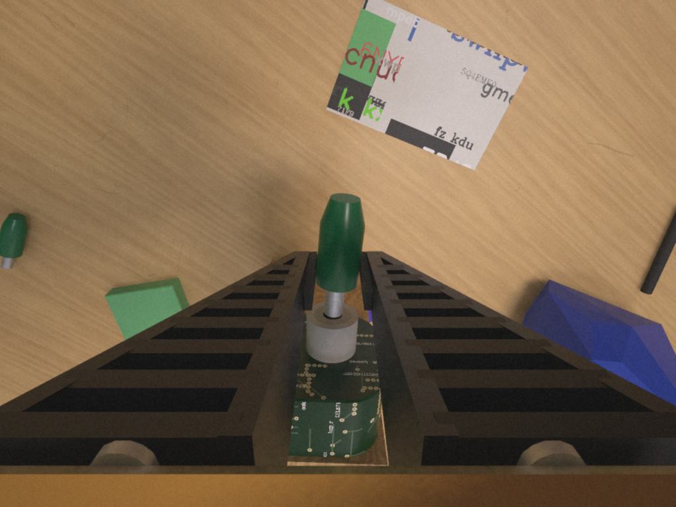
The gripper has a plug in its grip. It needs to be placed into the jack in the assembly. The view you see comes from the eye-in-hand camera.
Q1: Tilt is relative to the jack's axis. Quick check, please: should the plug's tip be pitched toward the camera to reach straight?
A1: Yes
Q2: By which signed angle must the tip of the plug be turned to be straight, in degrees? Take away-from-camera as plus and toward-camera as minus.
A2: -2°
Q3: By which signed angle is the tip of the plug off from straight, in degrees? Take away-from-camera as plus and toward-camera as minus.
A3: +2°
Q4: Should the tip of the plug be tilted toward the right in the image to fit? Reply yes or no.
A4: yes
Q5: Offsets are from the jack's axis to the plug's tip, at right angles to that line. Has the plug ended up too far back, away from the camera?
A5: No
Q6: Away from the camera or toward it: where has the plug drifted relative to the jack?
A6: Toward it
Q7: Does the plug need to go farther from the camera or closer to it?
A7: Farther from the camera, by 3.7 mm.
